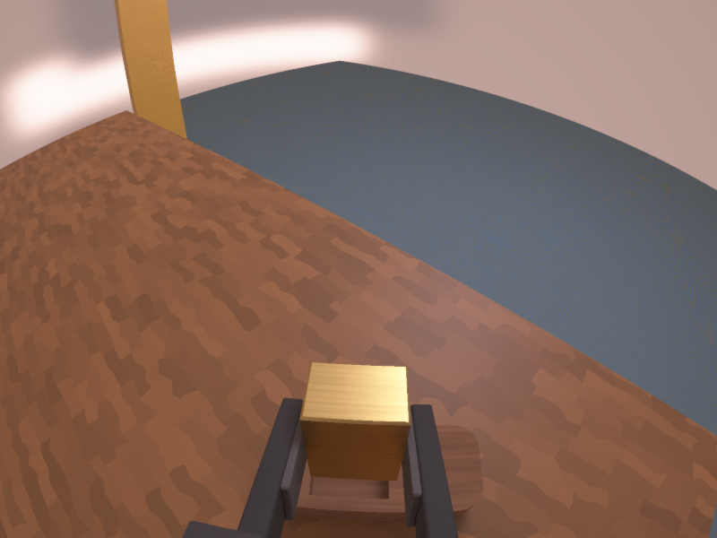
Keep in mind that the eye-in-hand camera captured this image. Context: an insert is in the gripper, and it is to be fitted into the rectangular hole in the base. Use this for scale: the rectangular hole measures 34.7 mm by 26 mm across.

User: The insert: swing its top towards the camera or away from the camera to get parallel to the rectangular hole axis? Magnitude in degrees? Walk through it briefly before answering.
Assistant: If it were straight, the insert would be seen about 21° from end-on
It's seen about 27° from end-on
Its top leans 27 - 21 = 6° away from the camera, so its leading end points towards the camera
Answer: towards, 6°
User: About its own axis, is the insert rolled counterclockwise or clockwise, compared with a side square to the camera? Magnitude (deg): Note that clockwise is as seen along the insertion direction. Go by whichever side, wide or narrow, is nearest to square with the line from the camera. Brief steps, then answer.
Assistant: Across its leading end, its midline runs from (316, 451) to (394, 455)
Square to the camera, that would run from (316, 452) to (394, 454)
So it's rolled about 1° clockwise
Answer: clockwise, 1°
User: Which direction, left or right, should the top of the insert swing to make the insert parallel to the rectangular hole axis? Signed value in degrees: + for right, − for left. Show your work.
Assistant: Leading end at (355, 454)
30 mm back along its center line: (356, 410)
If it were straight, that would be at (356, 420)
The difference has a component of 0.4 px right
At about 3.28 px/mm, that's 0.4 / 3.28 = 0.1 mm
Its top leans asin(0.1 / 30) = 0° that way
Answer: 0
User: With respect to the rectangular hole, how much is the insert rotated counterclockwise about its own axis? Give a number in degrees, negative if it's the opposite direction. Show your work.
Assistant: Across its leading end, its midline runs from (316, 451) to (394, 455)
Matched to the rectangular hole, that would run from (316, 451) to (394, 455)
So it's rolled about 0°
Answer: 0
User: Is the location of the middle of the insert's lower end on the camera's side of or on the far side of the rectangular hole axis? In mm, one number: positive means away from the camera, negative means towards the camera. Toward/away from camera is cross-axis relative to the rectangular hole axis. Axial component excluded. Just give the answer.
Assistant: -3.7
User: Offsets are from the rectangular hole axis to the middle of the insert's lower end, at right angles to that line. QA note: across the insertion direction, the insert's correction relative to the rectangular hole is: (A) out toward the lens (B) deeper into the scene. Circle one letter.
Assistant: B
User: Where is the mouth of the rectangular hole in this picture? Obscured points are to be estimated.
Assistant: (350, 470)
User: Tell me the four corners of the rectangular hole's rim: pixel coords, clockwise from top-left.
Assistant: (314, 442), (389, 446), (388, 499), (308, 494)
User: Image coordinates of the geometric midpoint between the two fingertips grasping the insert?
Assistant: (356, 420)
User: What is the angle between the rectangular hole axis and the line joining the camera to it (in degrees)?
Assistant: 18°
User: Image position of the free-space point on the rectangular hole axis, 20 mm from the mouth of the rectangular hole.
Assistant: (350, 456)
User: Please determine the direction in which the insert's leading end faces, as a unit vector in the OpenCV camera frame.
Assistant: [-0.02, 0.83, 0.56]
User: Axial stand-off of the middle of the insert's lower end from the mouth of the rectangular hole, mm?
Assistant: 32.0 mm
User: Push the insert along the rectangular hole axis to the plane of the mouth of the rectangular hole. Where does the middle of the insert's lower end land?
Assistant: (354, 478)
